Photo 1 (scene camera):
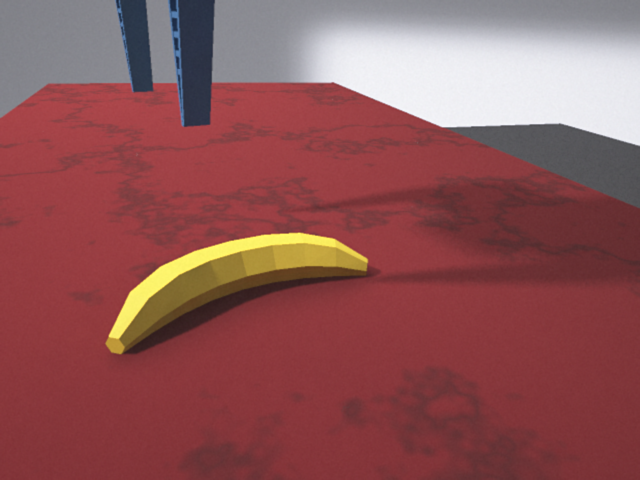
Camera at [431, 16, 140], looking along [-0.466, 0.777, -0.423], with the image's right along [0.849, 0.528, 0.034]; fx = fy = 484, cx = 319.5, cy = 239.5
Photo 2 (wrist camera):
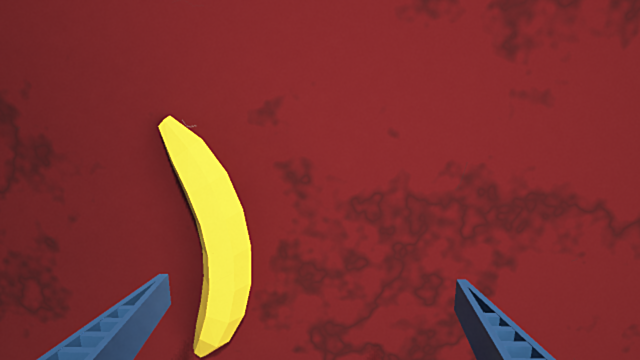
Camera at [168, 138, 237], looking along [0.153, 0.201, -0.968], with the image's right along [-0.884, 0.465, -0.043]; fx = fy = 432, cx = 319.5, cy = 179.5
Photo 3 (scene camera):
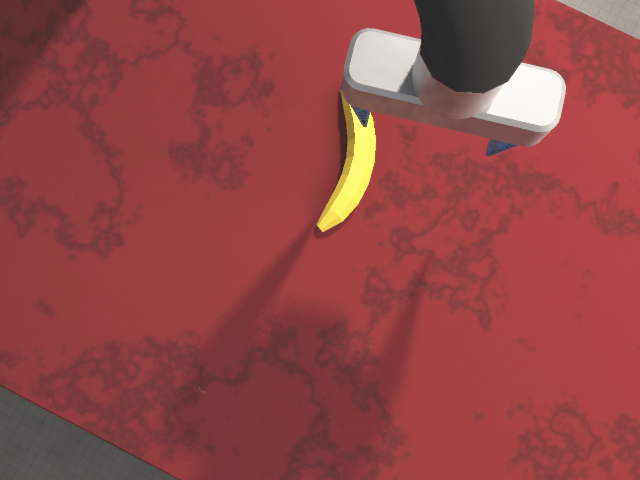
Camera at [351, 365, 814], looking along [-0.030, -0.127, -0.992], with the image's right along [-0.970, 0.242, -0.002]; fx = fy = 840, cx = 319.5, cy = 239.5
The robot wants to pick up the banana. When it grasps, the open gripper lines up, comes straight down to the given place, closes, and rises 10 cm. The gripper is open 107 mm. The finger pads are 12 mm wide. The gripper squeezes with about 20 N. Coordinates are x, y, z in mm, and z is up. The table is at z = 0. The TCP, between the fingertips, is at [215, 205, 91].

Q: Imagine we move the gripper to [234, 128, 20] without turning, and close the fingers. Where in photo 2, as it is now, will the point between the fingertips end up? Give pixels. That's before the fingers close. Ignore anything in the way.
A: [215, 113]

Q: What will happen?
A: The fingers miss it, and close on air.

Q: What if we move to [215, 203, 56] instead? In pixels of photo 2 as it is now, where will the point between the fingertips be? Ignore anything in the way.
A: [313, 249]
